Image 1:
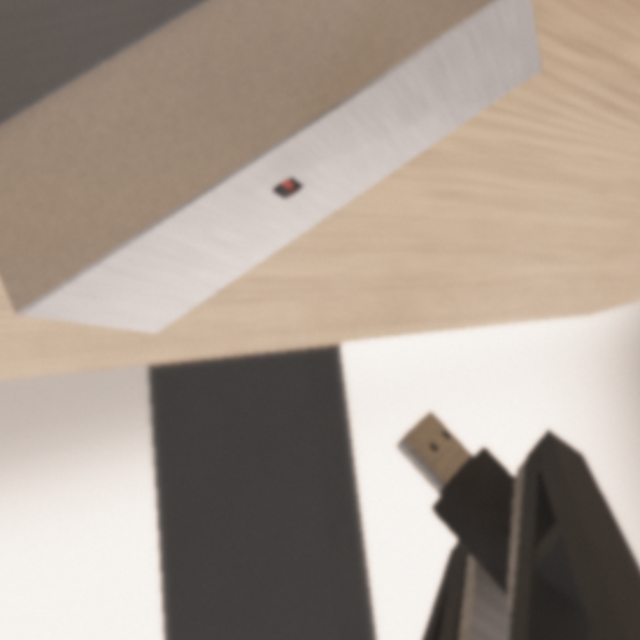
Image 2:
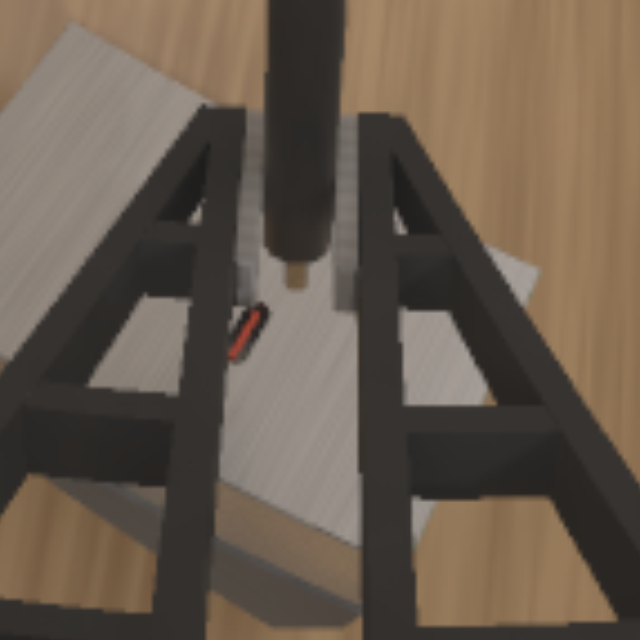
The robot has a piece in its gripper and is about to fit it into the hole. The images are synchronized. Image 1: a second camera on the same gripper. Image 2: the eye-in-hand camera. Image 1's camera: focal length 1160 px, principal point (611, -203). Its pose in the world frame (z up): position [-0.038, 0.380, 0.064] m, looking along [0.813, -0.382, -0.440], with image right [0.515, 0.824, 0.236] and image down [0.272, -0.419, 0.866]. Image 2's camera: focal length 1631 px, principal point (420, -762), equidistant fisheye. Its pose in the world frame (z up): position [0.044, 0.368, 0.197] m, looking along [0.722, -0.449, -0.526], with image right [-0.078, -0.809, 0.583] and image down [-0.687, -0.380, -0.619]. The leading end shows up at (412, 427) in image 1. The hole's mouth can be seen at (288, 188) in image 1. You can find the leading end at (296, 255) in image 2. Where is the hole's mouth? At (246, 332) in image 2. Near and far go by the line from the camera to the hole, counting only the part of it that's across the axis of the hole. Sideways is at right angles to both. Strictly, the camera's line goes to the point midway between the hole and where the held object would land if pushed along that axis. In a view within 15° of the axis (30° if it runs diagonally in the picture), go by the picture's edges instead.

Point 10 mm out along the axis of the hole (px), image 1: (326, 258)
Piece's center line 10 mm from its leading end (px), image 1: (476, 495)
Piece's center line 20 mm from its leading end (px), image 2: (301, 143)
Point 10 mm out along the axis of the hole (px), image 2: (264, 302)
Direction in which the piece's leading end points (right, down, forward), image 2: [-0.07, 0.91, 0.41]
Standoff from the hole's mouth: 32 mm
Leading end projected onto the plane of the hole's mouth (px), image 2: (231, 360)
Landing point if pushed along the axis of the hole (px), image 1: (279, 184)

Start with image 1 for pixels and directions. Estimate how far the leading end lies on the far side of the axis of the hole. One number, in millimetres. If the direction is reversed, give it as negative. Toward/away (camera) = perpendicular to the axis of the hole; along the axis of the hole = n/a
-4

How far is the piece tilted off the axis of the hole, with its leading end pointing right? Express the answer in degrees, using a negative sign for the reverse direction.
-13

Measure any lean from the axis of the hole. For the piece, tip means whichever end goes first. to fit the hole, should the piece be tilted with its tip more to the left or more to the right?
right

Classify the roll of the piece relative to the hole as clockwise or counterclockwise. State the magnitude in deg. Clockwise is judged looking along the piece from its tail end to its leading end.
23° counterclockwise
